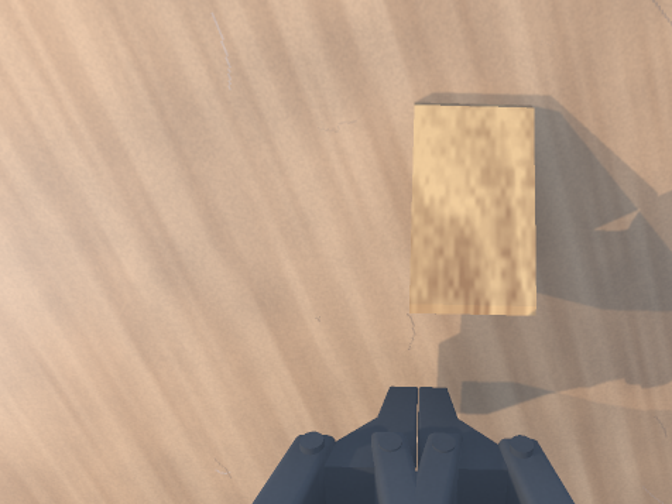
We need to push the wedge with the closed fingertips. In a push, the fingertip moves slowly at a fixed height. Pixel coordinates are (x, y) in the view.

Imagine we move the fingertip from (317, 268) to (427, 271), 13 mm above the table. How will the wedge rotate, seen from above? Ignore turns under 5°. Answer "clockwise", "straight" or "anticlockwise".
anticlockwise
